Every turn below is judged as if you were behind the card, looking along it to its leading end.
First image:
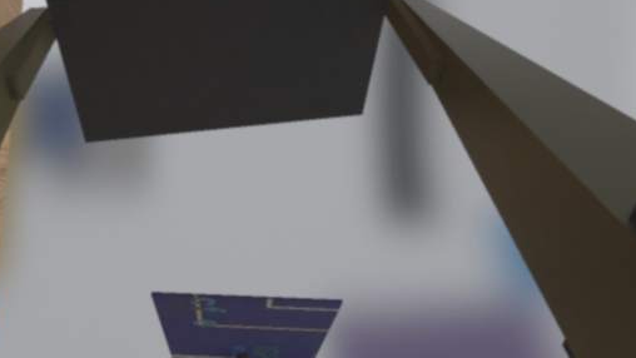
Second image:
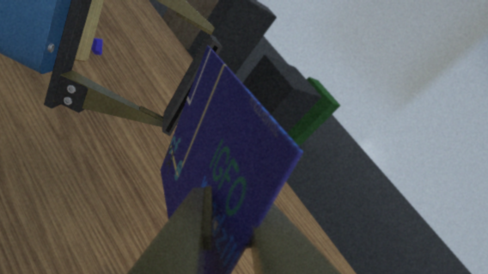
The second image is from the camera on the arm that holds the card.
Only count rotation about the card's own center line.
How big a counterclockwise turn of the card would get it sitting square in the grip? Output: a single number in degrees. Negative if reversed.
27
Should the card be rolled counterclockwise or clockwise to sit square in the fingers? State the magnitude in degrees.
Counterclockwise, 27°
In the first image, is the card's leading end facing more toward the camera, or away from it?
Toward
